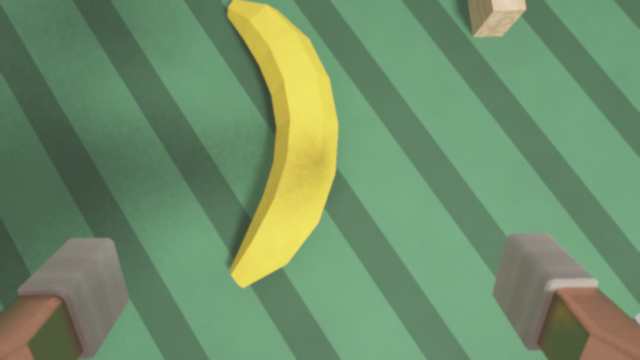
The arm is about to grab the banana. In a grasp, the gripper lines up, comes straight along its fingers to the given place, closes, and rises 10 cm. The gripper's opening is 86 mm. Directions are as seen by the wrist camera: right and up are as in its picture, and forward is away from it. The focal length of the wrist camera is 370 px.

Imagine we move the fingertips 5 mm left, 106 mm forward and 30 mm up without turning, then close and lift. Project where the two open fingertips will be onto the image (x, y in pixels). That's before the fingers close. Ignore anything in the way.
(223, 161) and (389, 160)

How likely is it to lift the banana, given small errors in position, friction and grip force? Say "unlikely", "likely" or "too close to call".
likely

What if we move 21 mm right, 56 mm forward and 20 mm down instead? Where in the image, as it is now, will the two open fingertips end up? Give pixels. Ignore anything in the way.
(256, 288) and (481, 285)

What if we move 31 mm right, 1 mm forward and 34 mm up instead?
(261, 119) and (630, 117)

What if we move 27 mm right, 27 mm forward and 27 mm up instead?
(262, 157) and (544, 155)

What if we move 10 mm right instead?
(166, 270) and (540, 265)
